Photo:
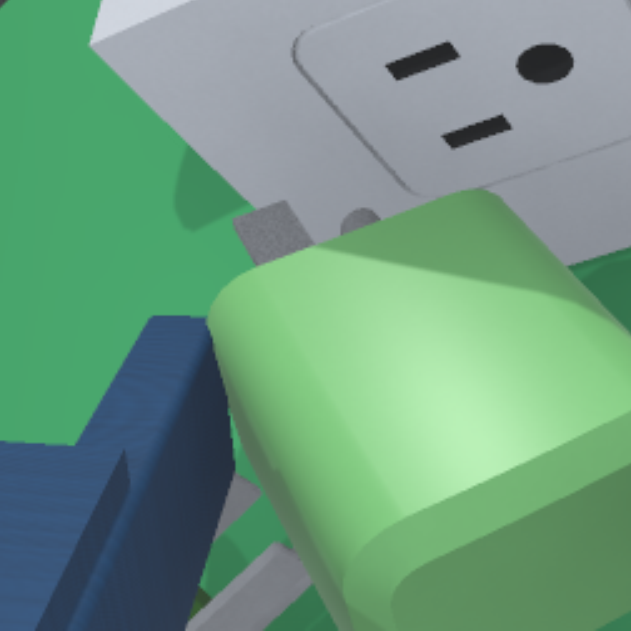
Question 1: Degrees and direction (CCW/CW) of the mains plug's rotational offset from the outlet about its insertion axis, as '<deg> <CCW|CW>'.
26 CW
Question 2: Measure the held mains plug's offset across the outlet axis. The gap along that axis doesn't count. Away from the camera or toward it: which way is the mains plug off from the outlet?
away
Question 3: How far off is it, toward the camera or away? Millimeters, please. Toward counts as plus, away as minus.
-19 mm
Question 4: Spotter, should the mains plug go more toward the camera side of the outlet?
Yes
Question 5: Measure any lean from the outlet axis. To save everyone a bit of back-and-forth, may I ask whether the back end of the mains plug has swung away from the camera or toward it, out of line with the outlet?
Toward
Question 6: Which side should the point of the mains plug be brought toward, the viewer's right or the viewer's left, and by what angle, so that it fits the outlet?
The viewer's right, 26°
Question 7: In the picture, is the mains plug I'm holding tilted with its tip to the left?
Yes
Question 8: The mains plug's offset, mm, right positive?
-20 mm
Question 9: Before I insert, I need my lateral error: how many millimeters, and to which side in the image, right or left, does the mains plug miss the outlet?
20 mm, left
